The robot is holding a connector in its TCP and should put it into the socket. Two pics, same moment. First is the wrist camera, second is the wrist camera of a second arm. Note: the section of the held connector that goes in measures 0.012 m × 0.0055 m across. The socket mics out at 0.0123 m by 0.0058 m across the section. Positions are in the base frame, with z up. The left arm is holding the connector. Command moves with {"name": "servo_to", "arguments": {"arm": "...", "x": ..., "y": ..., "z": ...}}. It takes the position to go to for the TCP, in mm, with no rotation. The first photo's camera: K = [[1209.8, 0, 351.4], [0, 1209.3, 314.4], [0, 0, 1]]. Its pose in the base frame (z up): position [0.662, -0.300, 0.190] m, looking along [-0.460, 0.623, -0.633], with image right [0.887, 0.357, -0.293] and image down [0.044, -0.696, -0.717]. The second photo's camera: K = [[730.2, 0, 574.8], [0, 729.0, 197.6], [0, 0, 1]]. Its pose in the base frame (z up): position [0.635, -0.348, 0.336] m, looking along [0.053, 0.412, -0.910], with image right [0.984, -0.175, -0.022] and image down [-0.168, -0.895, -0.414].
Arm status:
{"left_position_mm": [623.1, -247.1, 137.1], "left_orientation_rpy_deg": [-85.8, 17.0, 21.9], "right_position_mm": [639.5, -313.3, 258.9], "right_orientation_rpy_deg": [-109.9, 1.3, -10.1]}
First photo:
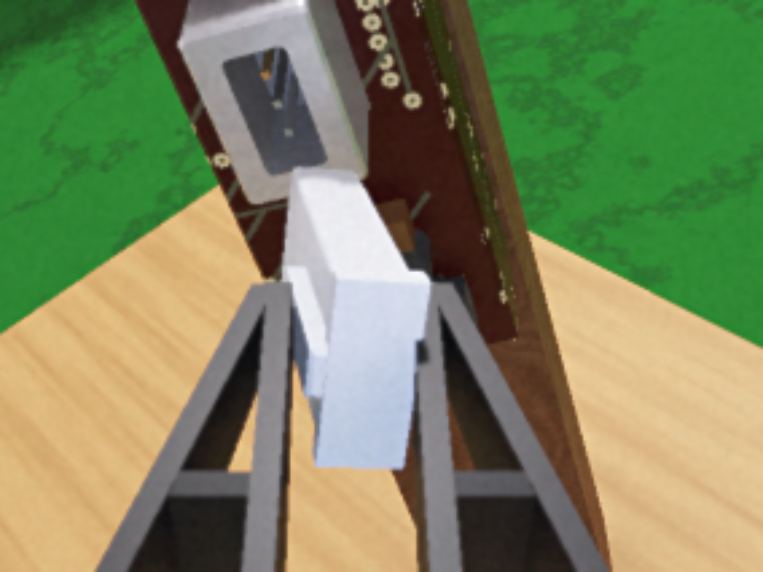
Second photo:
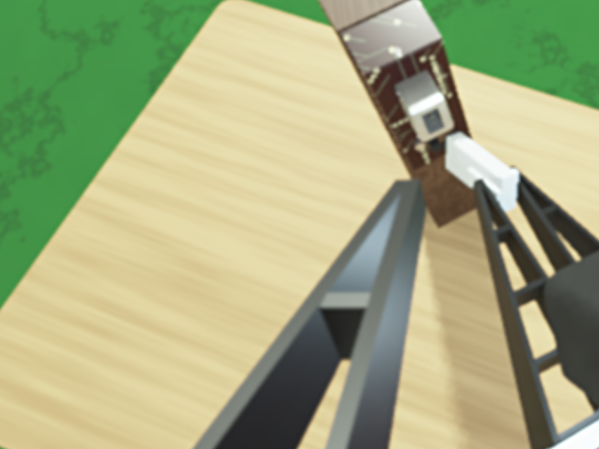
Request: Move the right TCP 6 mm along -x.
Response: {"name": "servo_to", "arguments": {"arm": "right", "x": 633.5, "y": -313.3, "z": 258.9}}
